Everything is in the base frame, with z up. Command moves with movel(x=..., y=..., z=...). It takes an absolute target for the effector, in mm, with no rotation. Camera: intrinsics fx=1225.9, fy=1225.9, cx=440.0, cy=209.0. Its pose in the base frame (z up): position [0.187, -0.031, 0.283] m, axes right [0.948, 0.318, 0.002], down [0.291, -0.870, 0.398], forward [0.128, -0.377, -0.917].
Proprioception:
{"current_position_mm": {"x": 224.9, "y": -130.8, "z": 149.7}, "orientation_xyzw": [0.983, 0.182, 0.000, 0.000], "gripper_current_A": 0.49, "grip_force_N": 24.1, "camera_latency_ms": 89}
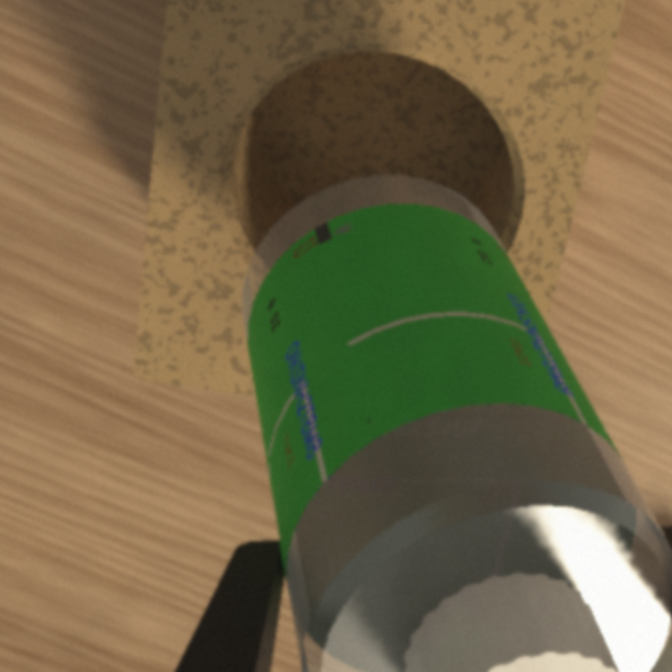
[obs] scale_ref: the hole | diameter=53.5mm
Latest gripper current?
0.49 A
